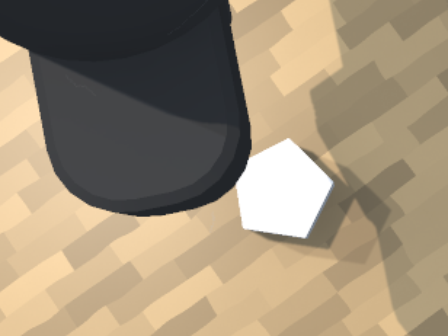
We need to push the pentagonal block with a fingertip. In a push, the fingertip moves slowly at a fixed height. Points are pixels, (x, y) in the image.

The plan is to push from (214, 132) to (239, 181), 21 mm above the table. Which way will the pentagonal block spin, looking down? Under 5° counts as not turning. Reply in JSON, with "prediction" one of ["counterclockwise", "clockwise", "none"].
{"prediction": "counterclockwise"}
